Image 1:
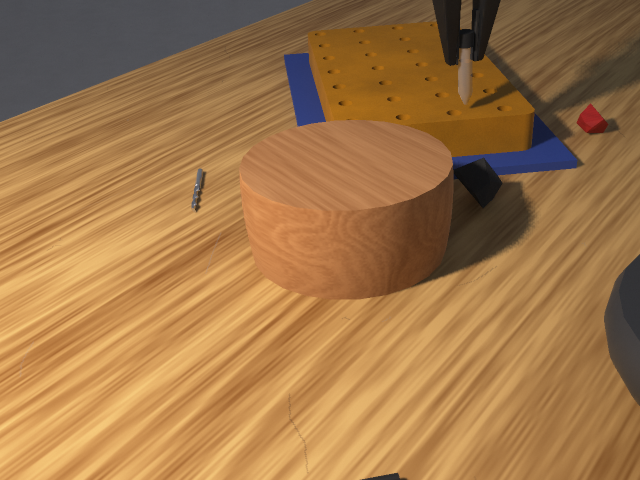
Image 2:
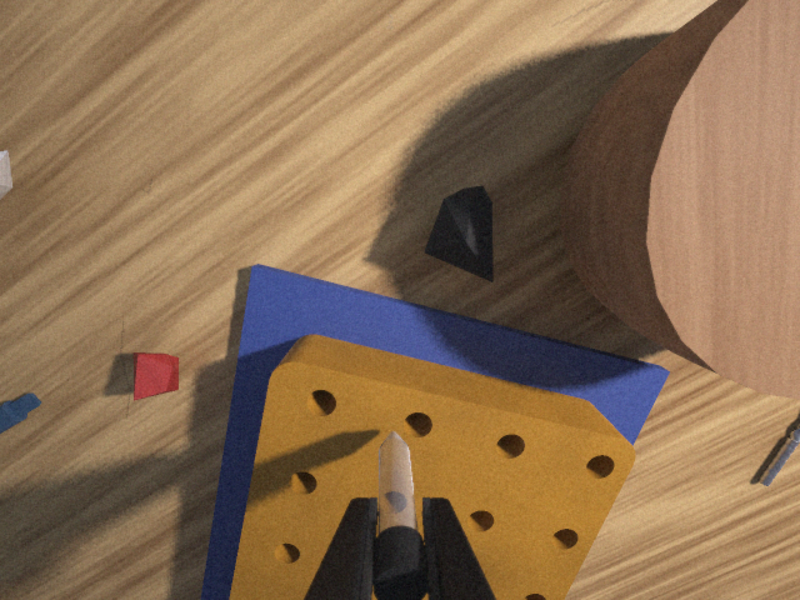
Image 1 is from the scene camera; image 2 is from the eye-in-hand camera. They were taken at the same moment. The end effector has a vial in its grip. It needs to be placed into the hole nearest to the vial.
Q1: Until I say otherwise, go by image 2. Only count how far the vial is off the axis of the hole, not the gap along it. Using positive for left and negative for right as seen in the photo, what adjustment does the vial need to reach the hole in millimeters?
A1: -7.6 mm
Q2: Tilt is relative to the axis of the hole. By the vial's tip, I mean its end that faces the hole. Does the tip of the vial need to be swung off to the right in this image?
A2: Yes.
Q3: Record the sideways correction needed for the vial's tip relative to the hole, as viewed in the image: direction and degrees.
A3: Right, 3°
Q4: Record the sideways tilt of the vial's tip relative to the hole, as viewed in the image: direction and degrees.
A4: Left, 3°
